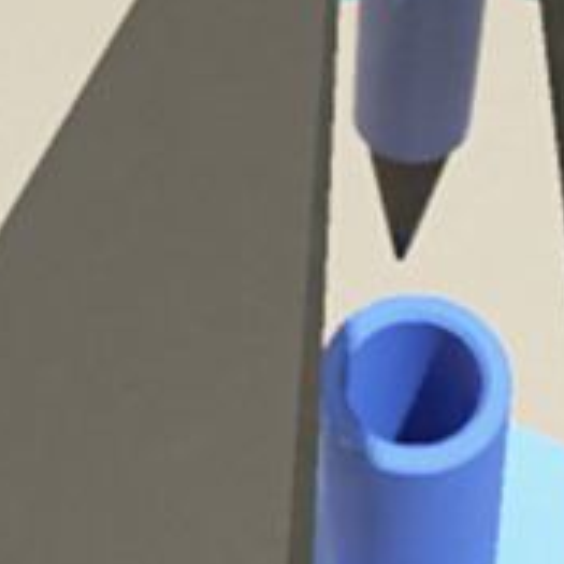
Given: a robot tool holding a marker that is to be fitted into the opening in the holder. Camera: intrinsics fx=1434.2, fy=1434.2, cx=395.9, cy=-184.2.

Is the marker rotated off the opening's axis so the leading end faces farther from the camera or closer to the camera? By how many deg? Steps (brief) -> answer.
Leading end at [400, 256]
30 mm back along its center line: [416, 64]
If it were straight, that would be at [400, 64]
The difference has a component of 0.9 px farther from the camera
At about 7.87 px/mm, that's 0.9 / 7.87 = 0.1 mm
Its top leans asin(0.1 / 30) = 0° that way
=> 0°
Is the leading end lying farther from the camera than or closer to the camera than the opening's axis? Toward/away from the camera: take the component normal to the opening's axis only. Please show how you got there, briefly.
Leading end at [400, 256], opening at [414, 377]
Gap along the axis ≈ 9.6 mm
Pushed straight in, it lands at [399, 309]
Its miss has a component of 68.0 px farther from the camera
Scale that way ≈ 8.23 px/mm
Offset = 68.0 / 8.23 = 8.3 mm
=> farther
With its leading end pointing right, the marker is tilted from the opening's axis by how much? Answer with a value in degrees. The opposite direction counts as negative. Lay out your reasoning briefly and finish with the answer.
Leading end at [400, 256]
30 mm back along its center line: [416, 64]
If it were straight, that would be at [400, 64]
The difference has a component of 15.8 px right
At about 10.55 px/mm, that's 15.8 / 10.55 = 1.5 mm
Its top leans asin(1.5 / 30) = 3° that way, so its leading end points left
=> -3
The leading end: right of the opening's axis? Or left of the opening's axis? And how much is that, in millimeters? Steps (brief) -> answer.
Leading end at [400, 256], opening at [414, 377]
Gap along the axis ≈ 9.6 mm
Pushed straight in, it lands at [399, 309]
Its miss has a component of 15.2 px left
Scale that way ≈ 9.15 px/mm
Offset = 15.2 / 9.15 = 1.7 mm
=> 1.7 mm left
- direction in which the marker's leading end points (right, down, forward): [-0.05, 0.79, 0.60]
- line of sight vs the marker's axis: 36°
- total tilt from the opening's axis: 3°
